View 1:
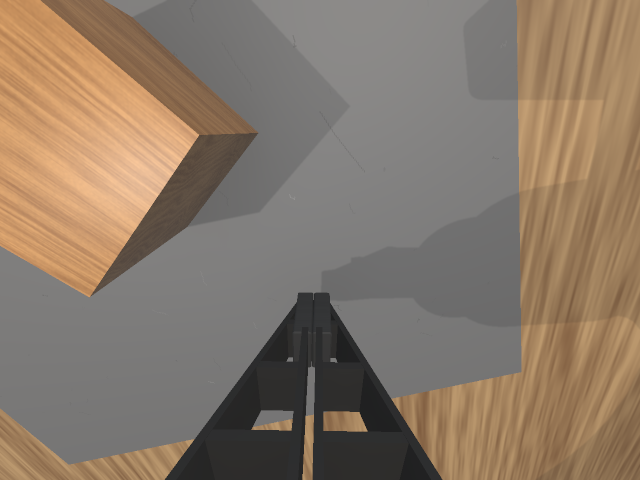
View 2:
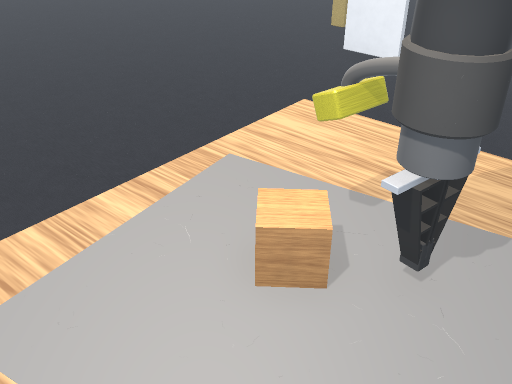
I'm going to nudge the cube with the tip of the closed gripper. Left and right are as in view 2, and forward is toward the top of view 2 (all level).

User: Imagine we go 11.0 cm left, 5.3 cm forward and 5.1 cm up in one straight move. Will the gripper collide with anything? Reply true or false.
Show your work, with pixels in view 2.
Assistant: Path of the gripper's tip: [413, 262] to [283, 178]
Height above the table: 1.7 cm to 6.8 cm
After 6.9 cm, a finger hits the cube at [328, 201].
Answer: true
